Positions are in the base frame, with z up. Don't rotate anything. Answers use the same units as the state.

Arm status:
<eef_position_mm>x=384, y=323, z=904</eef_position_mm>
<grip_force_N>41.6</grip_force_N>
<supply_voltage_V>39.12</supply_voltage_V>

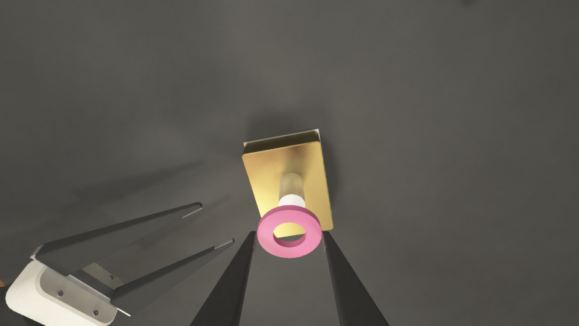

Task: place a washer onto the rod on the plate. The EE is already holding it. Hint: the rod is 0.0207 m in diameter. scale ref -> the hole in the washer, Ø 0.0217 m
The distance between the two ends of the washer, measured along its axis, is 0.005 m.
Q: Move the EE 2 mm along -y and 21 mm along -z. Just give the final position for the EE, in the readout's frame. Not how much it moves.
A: x=384, y=321, z=883
